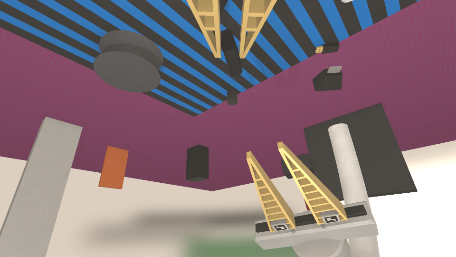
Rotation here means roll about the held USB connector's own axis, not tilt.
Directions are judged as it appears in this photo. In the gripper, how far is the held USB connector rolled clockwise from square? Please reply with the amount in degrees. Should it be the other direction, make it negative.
-18
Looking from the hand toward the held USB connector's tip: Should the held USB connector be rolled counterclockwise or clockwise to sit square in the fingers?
clockwise
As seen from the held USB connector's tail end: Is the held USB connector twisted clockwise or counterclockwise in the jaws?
counterclockwise
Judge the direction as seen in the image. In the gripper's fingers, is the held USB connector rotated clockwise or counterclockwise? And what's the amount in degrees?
18° counterclockwise
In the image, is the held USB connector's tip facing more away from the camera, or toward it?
away
